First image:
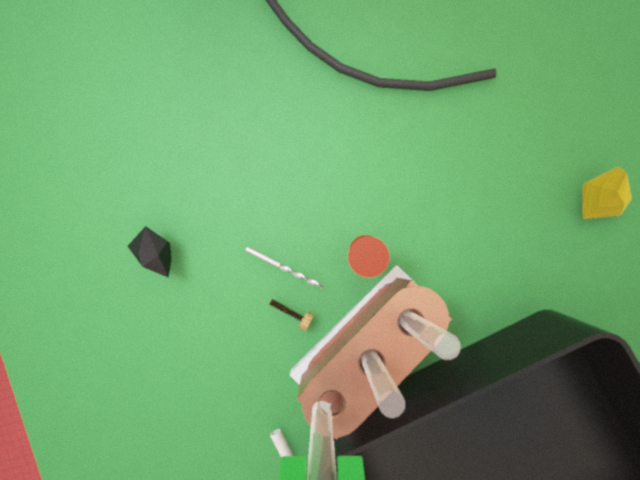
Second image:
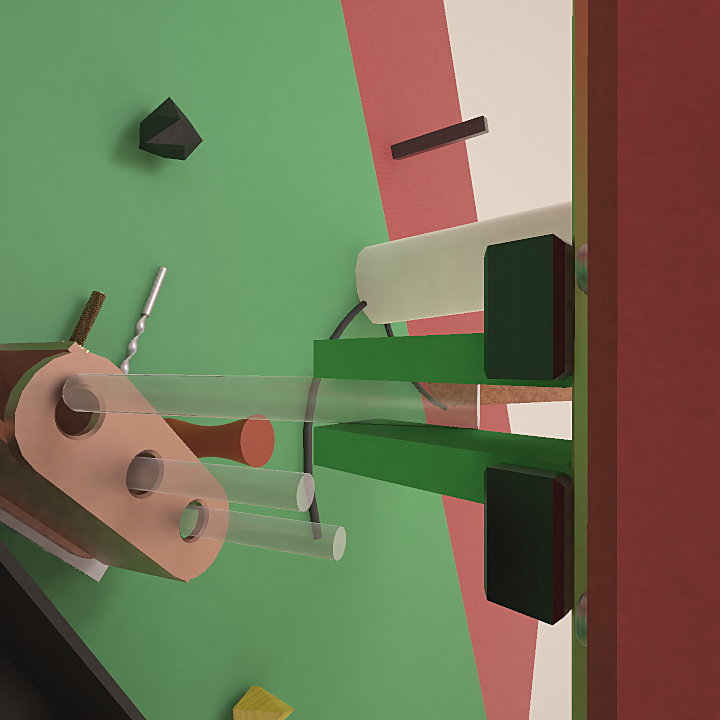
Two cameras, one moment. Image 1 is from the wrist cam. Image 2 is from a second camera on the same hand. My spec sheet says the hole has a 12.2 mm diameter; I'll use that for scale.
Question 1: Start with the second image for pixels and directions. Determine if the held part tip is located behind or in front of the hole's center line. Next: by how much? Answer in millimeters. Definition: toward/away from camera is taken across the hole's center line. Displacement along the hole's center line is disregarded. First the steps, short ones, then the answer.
The second image: leading end at (77, 392), hole at (81, 412)
The first image: leading end at (321, 410), hole at (332, 404)
Let g be the gap along the axis, d the offset away from the second image's camera, and s the offset downward in the second image
s ≈ -4.9 mm
In the second image it looks -1.4 mm out along the axis: 0.61 g + 0.79 d + 0.02 s = -1.4
In the first image it looks 2.3 mm out along the axis: 0.36 g - 0.92 d + 0.17 s = 2.3
Solving: g = 1.5 mm, d = -2.8 mm
Answer: 2.8 mm in front
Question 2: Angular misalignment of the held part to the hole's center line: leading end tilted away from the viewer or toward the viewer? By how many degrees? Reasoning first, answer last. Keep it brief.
If it were straight, the held part would be seen about 37° from end-on
It's seen about 41° from end-on
Its rear end leans 41 - 37 = 4° away from the viewer, so its leading end points toward the viewer
Answer: 4 deg toward
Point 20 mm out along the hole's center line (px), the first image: (333, 421)
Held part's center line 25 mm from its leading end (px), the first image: (321, 429)
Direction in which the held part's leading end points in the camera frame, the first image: [0.00, 0.14, 0.99]
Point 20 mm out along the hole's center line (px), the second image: (140, 415)
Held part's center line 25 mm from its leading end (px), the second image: (160, 394)
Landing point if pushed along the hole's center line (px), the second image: (73, 392)
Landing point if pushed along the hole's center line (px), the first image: (321, 408)
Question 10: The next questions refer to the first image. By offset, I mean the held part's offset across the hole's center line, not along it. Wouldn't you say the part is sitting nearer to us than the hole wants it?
No
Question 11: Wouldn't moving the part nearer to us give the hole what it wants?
Yes
